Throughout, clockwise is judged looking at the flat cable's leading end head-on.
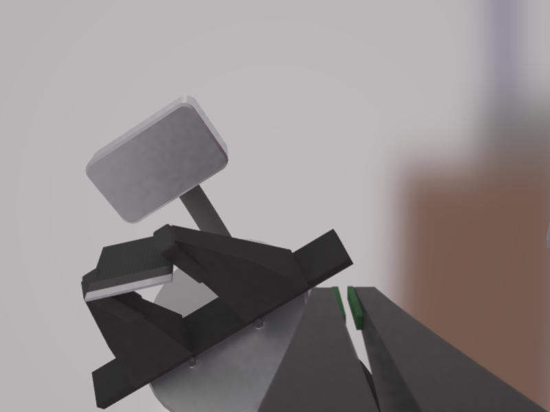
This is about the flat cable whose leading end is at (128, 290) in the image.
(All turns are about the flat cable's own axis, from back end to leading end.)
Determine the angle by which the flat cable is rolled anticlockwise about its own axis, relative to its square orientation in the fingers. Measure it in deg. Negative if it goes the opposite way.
-21
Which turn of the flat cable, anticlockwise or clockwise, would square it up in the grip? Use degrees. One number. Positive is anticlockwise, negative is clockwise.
21
